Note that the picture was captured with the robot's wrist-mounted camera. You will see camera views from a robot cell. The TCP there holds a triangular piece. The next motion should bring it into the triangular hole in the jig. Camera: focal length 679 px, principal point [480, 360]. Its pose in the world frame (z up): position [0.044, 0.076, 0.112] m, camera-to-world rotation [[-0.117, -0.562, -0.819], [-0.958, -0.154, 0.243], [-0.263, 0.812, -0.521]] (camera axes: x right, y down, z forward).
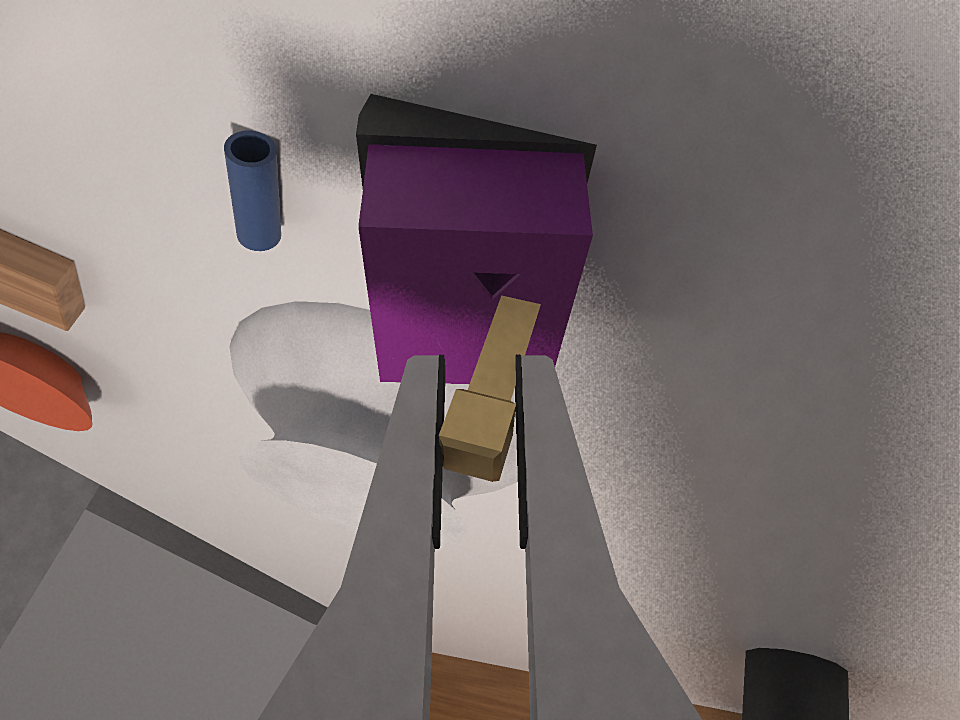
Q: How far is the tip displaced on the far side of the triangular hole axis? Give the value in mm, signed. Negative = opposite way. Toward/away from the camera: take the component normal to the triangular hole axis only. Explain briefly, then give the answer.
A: Tip at [520, 307], triangular hole at [494, 282]
Gap along the axis ≈ 10.1 mm
Pushed straight in, it lands at [518, 265]
Its miss has a component of 15.8 px towards the camera
Scale that way ≈ 3.17 px/mm
Offset = 15.8 / 3.17 = 5.0 mm
Answer: -5.0

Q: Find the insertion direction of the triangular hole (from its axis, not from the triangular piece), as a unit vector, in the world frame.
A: [0.05, 0.26, -0.96]

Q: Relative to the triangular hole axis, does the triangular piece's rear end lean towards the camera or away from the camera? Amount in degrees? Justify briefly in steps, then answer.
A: If it were straight, the triangular piece would be seen about 54° from end-on
It's seen about 50° from end-on
Its rear end leans 54 - 50 = 4° towards the camera, so its tip points away from the camera
Answer: 4° towards

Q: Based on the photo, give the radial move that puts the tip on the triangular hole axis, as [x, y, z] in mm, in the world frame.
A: [-4.6, 5.2, 1.2]

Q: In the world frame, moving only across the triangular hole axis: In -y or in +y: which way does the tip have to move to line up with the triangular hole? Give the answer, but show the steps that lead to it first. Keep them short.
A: Move right ≈ -5.0 mm, along [-0.07, -0.96, -0.26]
Move away from the camera ≈ 5.0 mm, along [-1.00, 0.08, -0.03]
y: -5.0 × -0.96 + 5.0 × 0.08 = 5.2 mm
Answer: +y

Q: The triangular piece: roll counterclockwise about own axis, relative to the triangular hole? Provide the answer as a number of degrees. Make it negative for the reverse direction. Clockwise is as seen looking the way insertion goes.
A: 3

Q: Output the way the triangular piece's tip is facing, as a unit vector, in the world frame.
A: [-0.06, -0.01, -1.00]

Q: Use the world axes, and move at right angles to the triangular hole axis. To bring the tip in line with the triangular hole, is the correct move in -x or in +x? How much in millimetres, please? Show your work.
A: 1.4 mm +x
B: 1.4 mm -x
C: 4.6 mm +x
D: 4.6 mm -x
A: Move right ≈ -5.0 mm, along [-0.07, -0.96, -0.26]
Move away from the camera ≈ 5.0 mm, along [-1.00, 0.08, -0.03]
x: -5.0 × -0.07 + 5.0 × -1.0 = -4.6 mm
Answer: D

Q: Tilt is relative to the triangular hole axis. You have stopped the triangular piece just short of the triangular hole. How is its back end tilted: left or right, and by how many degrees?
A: Left, 16°

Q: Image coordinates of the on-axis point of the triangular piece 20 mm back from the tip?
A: [491, 392]

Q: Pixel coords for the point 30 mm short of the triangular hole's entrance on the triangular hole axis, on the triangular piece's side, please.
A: [495, 414]

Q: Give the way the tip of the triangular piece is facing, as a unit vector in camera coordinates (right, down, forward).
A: [0.28, -0.78, 0.56]
